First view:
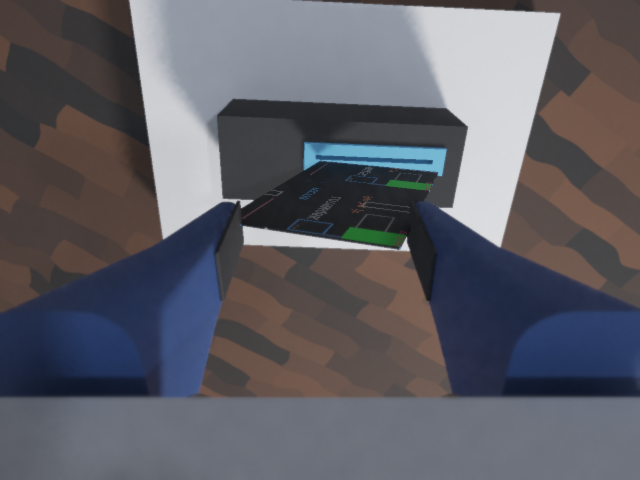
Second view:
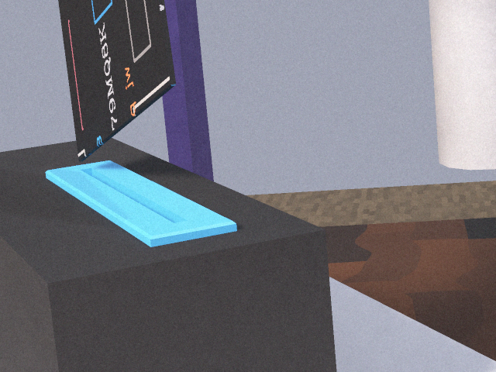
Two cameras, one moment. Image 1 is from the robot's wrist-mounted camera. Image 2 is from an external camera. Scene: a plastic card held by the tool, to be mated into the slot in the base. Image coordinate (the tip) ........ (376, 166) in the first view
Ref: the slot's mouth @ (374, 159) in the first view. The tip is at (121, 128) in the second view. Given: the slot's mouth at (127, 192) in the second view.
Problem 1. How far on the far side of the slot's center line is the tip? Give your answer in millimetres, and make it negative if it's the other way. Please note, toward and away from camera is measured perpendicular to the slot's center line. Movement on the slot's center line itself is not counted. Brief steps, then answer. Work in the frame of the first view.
The first view: tip at (376, 166), slot at (374, 159)
The second view: tip at (121, 128), slot at (127, 192)
Let g be the gap along the axis, d the offset away from the first view's camera, and s the offset to the right in the first view
s ≈ 0.2 mm
In the first view it looks 3.4 mm out along the axis: 0.32 g + 0.95 d = 3.4
In the second view it looks 10.8 mm out along the axis: 0.98 g - 0.12 d - 0.16 s = 10.8
Solving: g = 11.0 mm, d = -0.1 mm
So: -0.1

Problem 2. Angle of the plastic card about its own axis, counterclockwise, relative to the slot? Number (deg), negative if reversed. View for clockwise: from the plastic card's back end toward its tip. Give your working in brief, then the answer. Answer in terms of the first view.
Across its tip, its midline runs from (323, 161) to (435, 172)
Matched to the slot, that would run from (323, 159) to (434, 175)
So it's rolled about 3° counterclockwise
So: 3

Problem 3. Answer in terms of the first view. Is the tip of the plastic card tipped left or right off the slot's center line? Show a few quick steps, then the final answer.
Tip at (376, 166)
50 mm back along its center line: (343, 198)
If it were straight, that would be at (391, 213)
The difference has a component of 41.3 px left
At about 2.87 px/mm, that's 41.3 / 2.87 = 14.4 mm
Its back end leans asin(14.4 / 50) = 17° that way, so its tip points right
So: right

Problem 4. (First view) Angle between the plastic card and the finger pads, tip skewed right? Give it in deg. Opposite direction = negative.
20

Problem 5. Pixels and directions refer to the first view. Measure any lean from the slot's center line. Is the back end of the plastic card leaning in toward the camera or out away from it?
toward

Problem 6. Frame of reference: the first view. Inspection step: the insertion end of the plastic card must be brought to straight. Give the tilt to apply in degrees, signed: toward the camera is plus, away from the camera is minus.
12°
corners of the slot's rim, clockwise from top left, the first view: (316, 155), (432, 159), (432, 164), (315, 159)
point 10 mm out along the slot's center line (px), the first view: (376, 166)
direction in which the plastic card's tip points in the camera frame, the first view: [0.34, -0.36, 0.87]
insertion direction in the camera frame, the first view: [0.00, -0.46, 0.89]
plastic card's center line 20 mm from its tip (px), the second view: (106, 14)
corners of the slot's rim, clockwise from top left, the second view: (80, 169), (91, 168), (187, 220), (173, 222)
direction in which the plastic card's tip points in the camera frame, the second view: [0.15, 0.98, -0.14]
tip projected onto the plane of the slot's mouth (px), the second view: (129, 191)
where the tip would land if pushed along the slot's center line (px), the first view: (374, 159)
